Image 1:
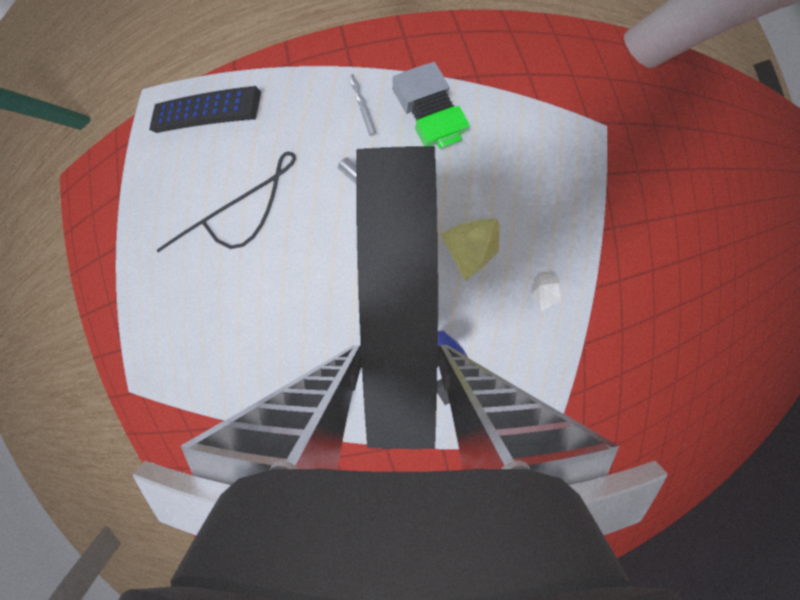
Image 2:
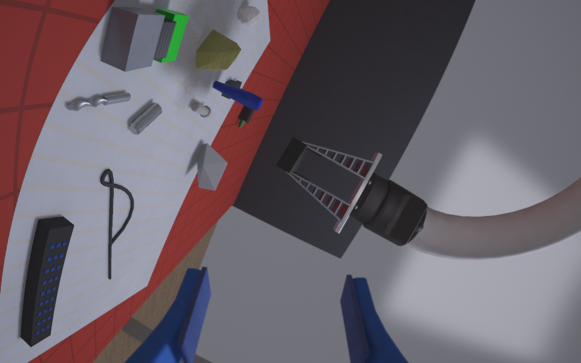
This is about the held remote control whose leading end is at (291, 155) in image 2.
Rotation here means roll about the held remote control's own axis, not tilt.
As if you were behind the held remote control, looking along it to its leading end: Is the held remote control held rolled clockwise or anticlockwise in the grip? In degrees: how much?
3.0° anticlockwise

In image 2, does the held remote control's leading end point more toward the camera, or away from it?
Toward

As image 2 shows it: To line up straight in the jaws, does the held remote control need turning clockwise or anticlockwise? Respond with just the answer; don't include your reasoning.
Anticlockwise
